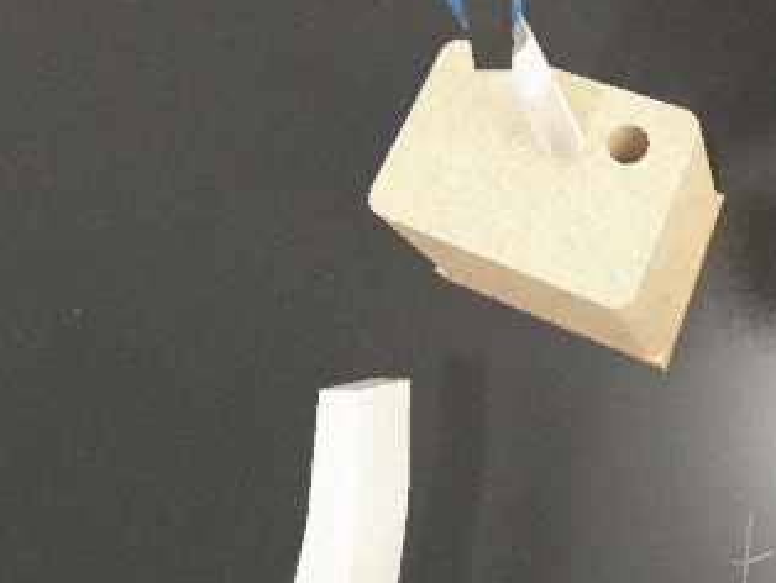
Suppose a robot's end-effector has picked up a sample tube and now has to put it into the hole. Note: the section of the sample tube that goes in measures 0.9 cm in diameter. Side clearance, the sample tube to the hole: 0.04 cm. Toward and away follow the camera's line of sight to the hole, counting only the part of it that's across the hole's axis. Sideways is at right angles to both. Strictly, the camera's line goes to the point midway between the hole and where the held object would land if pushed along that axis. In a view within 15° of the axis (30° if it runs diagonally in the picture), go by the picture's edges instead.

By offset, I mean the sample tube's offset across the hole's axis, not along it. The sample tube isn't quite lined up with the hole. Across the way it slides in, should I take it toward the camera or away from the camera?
toward
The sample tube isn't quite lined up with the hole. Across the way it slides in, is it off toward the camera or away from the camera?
away
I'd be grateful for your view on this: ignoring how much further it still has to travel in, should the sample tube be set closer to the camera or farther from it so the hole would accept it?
closer
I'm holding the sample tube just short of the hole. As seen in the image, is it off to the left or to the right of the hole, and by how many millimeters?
To the left, 13.0 mm
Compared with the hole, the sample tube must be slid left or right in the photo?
Right
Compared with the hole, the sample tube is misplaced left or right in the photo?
Left
